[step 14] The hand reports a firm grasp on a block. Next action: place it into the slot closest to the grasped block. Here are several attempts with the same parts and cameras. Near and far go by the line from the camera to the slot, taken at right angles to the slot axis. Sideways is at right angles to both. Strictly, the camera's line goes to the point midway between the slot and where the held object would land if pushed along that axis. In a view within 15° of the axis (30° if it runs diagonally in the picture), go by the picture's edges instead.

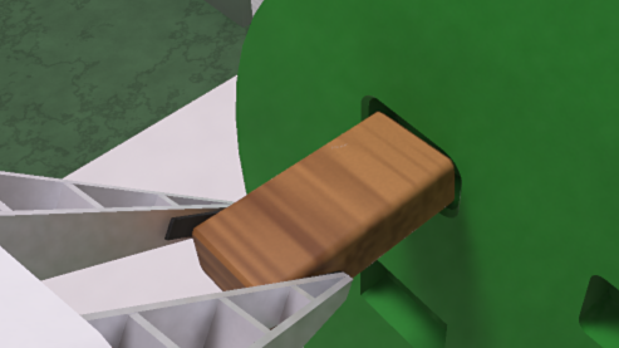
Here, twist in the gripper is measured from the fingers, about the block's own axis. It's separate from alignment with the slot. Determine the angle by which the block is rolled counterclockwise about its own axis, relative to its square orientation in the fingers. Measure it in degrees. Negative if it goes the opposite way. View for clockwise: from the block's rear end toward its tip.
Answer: -0.1
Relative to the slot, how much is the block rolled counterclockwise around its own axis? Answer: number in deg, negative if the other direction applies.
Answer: +5.6
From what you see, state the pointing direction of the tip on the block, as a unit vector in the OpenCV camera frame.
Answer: [0.71, -0.42, 0.57]

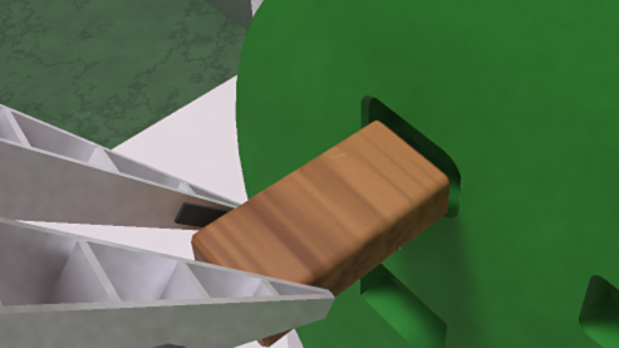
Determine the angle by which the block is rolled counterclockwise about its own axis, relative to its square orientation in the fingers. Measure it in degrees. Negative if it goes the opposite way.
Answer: -12.9
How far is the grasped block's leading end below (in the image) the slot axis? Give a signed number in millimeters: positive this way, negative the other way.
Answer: +2.3
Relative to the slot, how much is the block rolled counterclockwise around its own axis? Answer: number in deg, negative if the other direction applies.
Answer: 0.0
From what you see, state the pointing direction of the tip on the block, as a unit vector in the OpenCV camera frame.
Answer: [0.72, -0.41, 0.56]

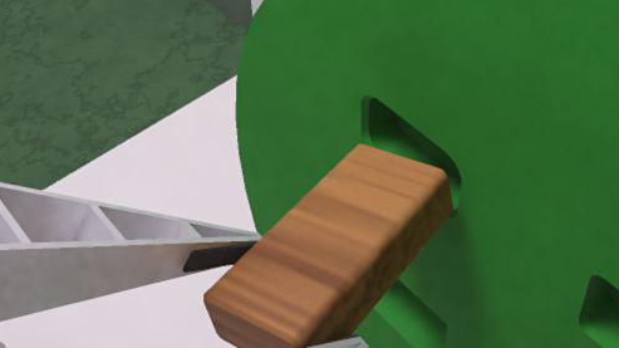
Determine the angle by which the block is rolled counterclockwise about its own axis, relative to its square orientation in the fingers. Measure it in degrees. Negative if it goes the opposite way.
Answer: +14.6
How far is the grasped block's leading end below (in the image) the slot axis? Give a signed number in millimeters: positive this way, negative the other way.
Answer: +3.5
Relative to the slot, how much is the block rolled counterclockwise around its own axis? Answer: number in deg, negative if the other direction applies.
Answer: +14.5
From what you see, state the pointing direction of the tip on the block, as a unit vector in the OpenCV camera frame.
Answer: [0.55, -0.49, 0.68]

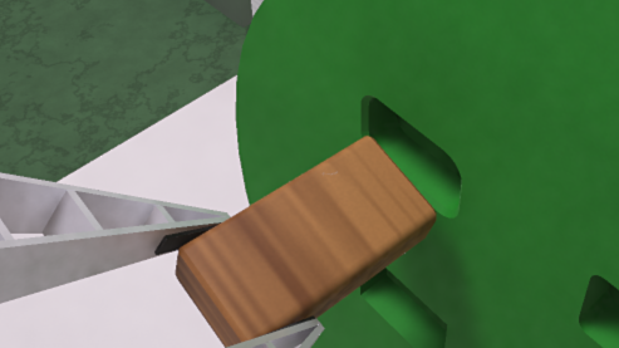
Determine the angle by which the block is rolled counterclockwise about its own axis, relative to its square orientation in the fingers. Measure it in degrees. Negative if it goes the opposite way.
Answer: -6.9
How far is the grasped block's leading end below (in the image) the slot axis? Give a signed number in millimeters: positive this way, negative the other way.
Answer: +4.2
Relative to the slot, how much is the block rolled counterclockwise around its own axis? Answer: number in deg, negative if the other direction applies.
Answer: -16.4
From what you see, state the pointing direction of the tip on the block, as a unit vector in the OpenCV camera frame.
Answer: [0.71, -0.38, 0.60]

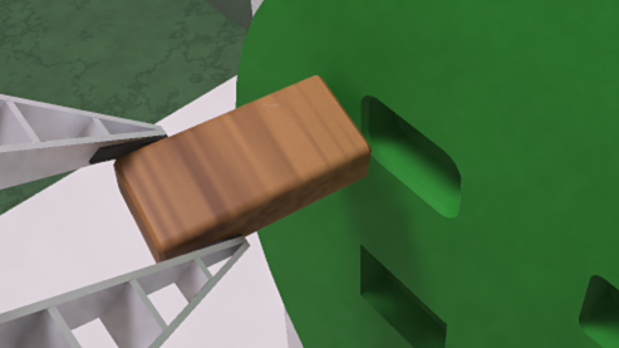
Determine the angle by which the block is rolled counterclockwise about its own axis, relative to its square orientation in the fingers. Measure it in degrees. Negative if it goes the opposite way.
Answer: +8.5
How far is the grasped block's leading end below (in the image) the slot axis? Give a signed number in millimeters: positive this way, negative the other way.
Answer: -14.9
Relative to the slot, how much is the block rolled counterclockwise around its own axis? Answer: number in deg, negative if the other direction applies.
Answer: -11.1
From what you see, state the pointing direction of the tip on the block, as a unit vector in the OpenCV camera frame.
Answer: [0.81, -0.34, 0.47]

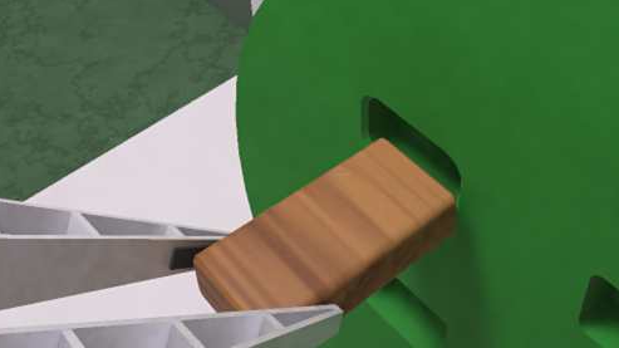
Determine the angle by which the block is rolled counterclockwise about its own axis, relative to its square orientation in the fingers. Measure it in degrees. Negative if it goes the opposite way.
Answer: -14.3
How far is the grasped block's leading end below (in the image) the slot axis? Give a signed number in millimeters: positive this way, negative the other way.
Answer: +6.6
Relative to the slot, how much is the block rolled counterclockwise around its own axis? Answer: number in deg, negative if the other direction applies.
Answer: +1.0
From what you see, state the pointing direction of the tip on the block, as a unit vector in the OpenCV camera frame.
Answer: [0.72, -0.41, 0.56]

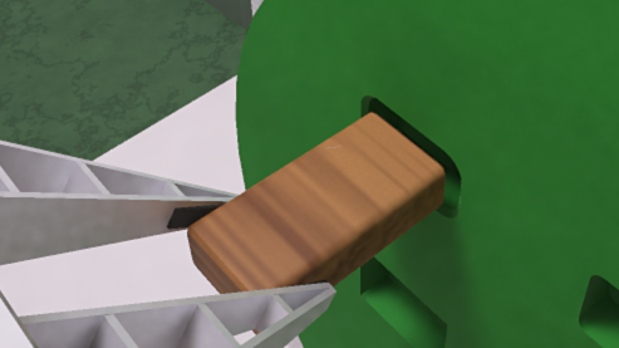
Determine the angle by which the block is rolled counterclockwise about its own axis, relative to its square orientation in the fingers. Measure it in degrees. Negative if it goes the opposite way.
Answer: 0.0
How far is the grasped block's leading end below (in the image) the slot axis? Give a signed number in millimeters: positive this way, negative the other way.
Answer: 0.0
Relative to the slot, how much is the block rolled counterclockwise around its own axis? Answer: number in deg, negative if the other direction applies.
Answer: 0.0
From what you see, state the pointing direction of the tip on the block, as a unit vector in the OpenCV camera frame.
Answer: [0.71, -0.42, 0.57]

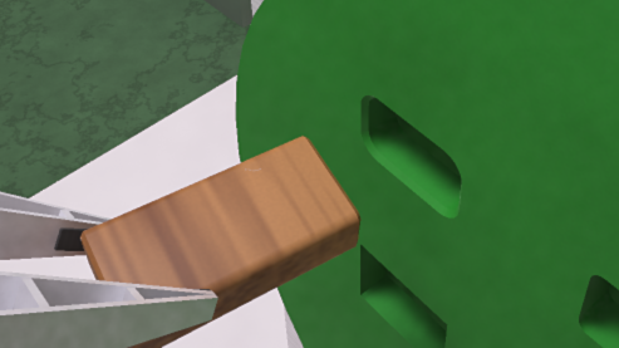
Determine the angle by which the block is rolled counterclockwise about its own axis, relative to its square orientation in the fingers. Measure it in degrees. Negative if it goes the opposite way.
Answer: -28.4
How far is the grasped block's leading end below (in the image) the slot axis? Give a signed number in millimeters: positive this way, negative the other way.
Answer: -3.6
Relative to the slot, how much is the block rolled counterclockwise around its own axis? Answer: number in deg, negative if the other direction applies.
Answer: -8.4
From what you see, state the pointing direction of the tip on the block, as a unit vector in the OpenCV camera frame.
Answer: [0.82, -0.33, 0.47]
